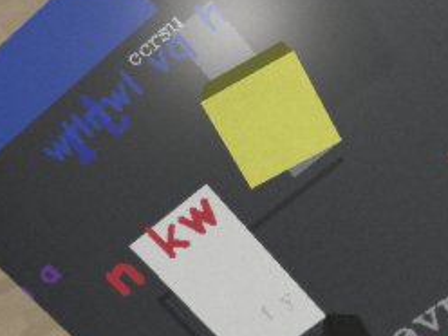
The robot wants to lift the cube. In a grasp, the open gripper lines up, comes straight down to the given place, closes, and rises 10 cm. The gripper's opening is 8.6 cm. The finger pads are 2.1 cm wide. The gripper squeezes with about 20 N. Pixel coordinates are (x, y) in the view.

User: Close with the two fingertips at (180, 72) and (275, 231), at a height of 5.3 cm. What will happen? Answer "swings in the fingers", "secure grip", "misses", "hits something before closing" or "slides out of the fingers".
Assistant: misses
